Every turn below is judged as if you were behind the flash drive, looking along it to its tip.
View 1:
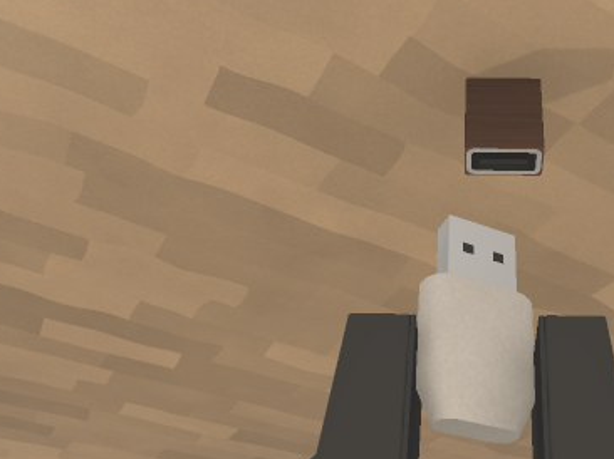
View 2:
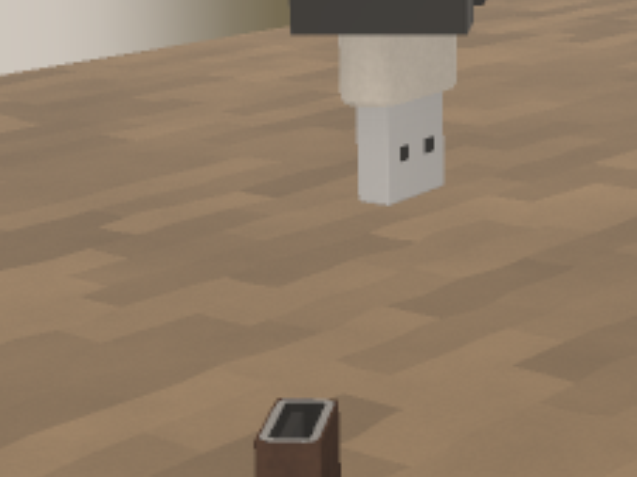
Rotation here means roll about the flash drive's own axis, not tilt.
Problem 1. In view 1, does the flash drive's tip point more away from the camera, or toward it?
away

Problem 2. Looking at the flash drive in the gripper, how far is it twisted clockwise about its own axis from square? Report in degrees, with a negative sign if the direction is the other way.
27

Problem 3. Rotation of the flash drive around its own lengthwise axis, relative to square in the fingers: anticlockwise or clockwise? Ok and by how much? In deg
clockwise, 27 degrees
